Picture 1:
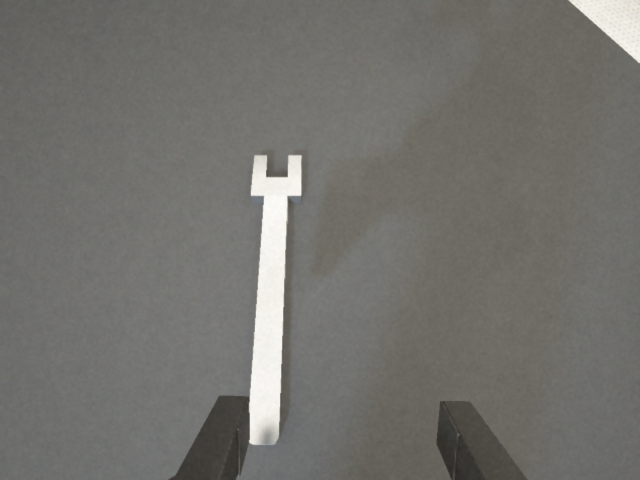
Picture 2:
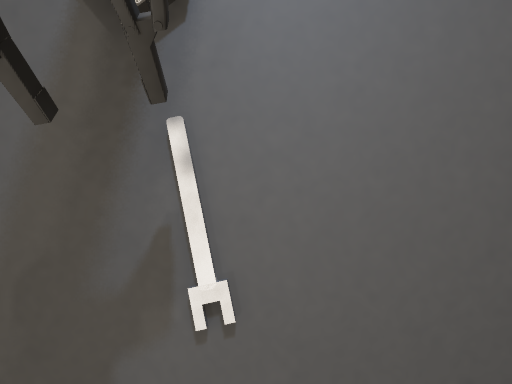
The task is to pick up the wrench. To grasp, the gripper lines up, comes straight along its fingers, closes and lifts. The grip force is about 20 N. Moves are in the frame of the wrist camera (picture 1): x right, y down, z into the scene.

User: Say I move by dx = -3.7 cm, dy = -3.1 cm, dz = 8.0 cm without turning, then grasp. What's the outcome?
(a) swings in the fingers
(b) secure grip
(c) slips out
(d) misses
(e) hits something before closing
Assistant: b

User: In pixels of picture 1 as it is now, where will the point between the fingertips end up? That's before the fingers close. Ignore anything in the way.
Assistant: (269, 295)

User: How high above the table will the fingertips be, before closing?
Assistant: 0.9 cm

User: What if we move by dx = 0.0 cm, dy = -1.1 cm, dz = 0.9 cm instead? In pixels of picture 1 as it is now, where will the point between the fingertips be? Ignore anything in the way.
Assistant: (342, 378)

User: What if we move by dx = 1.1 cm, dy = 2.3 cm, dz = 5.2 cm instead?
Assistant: (360, 417)

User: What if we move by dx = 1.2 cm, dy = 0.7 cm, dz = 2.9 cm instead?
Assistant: (368, 404)
